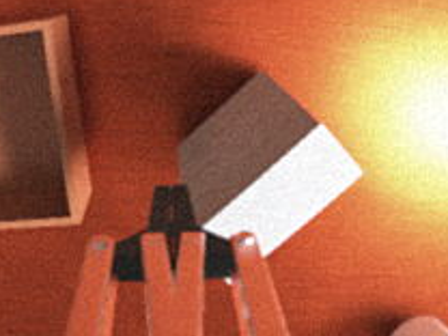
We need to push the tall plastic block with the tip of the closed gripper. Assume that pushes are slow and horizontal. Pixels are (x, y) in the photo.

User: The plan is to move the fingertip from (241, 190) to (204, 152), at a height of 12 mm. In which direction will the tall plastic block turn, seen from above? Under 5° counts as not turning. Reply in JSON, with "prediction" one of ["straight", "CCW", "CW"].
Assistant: {"prediction": "CW"}
